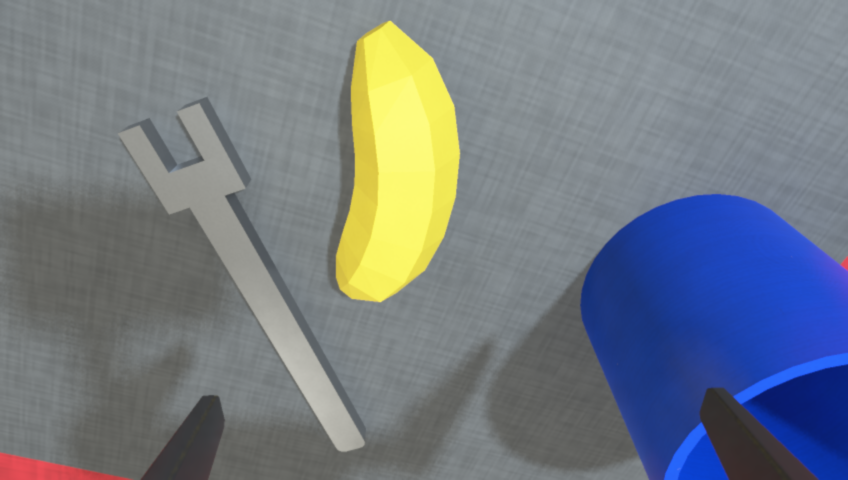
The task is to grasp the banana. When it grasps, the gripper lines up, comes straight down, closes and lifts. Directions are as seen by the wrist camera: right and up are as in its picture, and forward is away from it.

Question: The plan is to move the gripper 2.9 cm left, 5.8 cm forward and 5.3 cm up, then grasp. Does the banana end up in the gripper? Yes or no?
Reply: Yes

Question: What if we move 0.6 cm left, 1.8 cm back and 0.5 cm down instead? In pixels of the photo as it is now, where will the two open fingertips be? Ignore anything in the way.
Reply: (156, 463) and (714, 453)

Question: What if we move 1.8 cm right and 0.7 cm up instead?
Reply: (302, 376) and (782, 369)

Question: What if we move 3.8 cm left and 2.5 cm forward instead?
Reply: (112, 380) and (515, 374)

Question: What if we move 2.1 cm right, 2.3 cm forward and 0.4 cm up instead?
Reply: (331, 368) and (738, 362)

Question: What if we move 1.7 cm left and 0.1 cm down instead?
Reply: (146, 415) and (627, 407)

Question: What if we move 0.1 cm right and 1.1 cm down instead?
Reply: (225, 457) and (706, 449)

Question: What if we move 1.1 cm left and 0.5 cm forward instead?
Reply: (181, 401) and (642, 394)
